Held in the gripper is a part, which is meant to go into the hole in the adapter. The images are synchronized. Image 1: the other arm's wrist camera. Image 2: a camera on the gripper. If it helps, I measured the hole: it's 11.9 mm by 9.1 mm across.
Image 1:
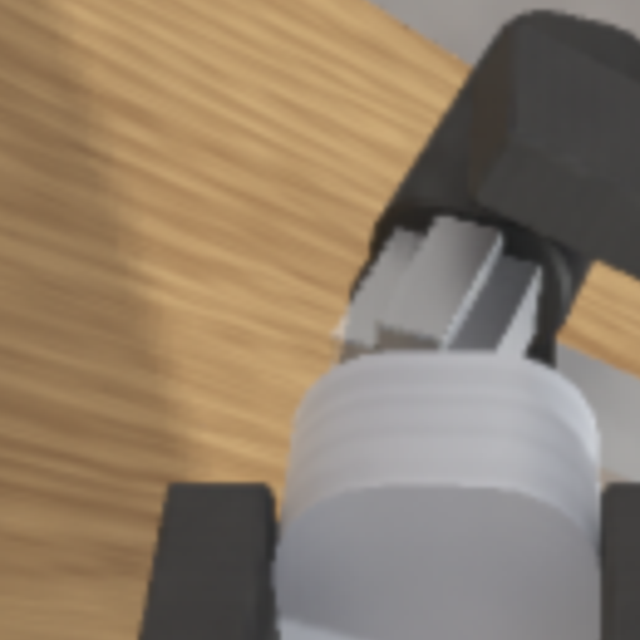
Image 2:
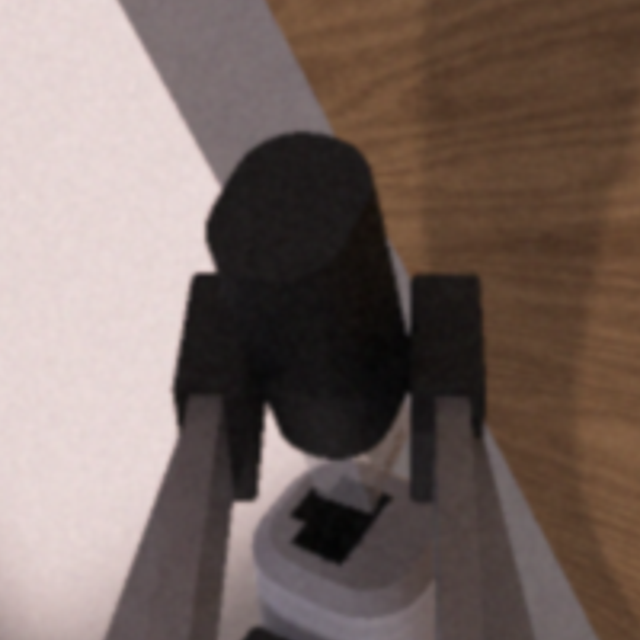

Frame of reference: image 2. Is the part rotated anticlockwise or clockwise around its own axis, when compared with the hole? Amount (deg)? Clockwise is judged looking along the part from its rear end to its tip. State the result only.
Anticlockwise, 6°
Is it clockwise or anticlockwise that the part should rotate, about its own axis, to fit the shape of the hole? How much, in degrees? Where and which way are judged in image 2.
Clockwise, 6°
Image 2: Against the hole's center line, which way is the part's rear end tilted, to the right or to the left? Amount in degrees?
Left, 8°
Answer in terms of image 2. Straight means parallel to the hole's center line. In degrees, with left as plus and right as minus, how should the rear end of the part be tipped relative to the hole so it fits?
-8°
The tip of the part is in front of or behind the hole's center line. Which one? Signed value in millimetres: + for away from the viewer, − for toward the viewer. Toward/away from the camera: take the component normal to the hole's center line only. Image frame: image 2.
3
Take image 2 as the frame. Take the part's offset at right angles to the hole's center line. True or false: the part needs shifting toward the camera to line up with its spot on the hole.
True
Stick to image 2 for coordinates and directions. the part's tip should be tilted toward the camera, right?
yes
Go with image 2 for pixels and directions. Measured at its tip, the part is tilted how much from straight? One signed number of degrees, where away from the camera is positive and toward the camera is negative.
+14°
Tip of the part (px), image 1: (404, 392)
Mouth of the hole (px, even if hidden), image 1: (452, 440)
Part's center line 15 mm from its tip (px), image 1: (466, 280)
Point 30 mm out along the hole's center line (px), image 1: (465, 204)
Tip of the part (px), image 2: (366, 461)
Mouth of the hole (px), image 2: (342, 519)
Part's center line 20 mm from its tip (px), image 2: (338, 367)
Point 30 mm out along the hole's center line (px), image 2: (334, 325)
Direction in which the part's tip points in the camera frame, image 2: [0.13, 0.54, 0.83]
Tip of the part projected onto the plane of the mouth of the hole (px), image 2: (367, 501)
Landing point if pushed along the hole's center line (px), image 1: (399, 452)
